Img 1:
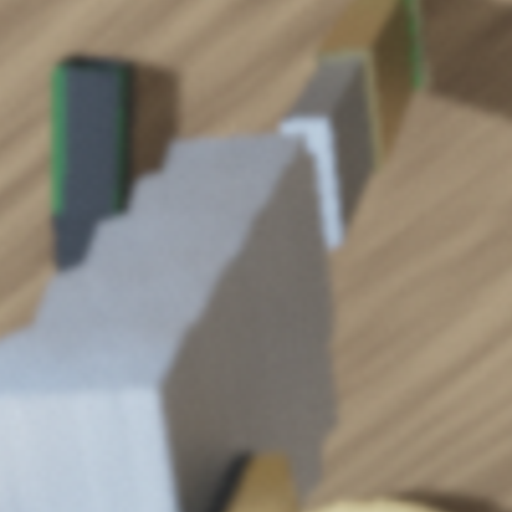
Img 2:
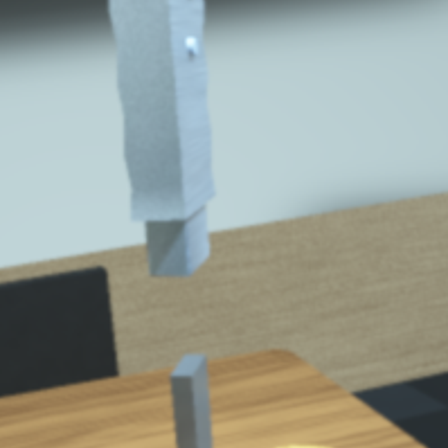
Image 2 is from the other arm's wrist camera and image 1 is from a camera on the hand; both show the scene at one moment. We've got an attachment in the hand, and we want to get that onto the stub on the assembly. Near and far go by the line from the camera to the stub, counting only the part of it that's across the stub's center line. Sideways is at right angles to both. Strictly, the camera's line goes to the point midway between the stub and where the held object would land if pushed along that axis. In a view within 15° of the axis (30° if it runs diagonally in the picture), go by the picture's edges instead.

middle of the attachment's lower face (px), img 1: (279, 245)
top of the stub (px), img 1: (311, 185)
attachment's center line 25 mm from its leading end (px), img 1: (238, 323)
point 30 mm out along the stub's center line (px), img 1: (272, 259)
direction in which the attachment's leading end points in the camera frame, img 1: [0.08, -0.39, 0.92]
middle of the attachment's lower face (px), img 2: (180, 266)
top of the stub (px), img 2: (188, 364)
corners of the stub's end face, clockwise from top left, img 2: (185, 354), (206, 354), (191, 376), (169, 375)
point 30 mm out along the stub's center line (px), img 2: (178, 245)
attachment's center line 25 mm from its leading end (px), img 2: (171, 158)
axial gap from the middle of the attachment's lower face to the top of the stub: 25.0 mm
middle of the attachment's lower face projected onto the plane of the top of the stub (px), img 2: (188, 364)
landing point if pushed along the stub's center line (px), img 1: (311, 185)

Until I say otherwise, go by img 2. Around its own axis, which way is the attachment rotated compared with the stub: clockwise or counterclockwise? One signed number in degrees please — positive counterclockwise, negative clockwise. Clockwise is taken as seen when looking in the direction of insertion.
0

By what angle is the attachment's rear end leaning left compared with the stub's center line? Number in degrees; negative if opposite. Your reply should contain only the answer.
0
